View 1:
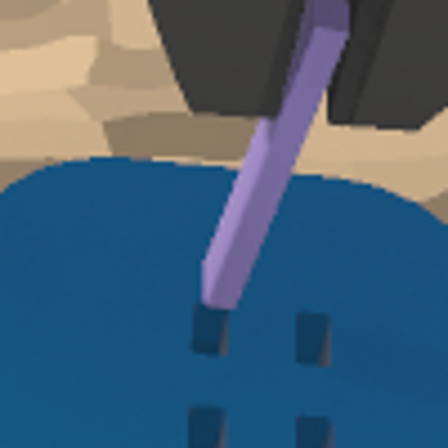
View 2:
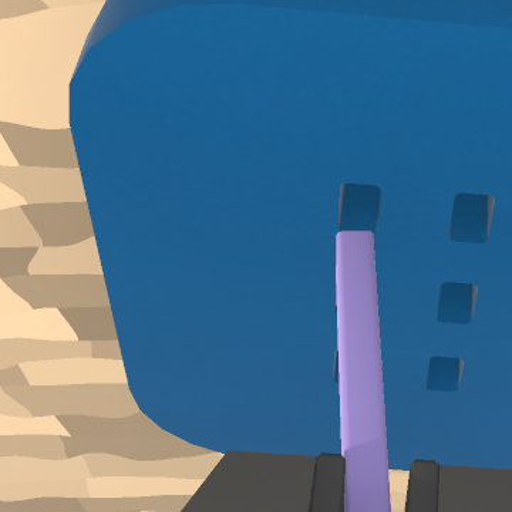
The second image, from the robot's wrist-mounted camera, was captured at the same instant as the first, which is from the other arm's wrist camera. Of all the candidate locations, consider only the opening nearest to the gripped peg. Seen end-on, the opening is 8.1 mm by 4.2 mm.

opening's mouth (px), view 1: x=210, y=328
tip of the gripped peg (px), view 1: x=220, y=284
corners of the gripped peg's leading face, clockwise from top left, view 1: x=204, y=258, x=235, y=264, x=235, y=310, x=204, y=304
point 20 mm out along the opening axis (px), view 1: x=240, y=201
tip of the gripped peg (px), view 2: x=354, y=256
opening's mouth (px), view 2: x=359, y=209
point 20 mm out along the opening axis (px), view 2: x=340, y=381
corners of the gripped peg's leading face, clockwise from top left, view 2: x=336, y=231, x=373, y=230, x=370, y=279, x=335, y=280
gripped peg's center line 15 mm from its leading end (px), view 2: x=360, y=386
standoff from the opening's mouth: 6 mm
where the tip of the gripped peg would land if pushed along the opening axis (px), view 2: x=359, y=204
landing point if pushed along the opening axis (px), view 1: x=210, y=323

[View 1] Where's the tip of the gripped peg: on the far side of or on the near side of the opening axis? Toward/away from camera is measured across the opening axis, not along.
far side

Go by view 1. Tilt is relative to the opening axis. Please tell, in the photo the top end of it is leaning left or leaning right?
right

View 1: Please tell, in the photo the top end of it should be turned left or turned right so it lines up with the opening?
left

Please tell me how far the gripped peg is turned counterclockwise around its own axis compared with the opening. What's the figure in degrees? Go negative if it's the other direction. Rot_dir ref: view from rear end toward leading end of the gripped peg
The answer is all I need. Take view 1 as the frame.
1

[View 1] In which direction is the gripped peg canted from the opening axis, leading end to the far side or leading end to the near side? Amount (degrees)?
4° to the near side

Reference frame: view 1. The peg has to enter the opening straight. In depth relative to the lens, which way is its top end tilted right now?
Away from the lens

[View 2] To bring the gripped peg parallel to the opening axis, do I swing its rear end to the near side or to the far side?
far side

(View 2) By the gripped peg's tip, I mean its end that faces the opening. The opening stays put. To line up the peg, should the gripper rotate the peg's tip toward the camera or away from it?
Rotate the tip 4° toward the camera.
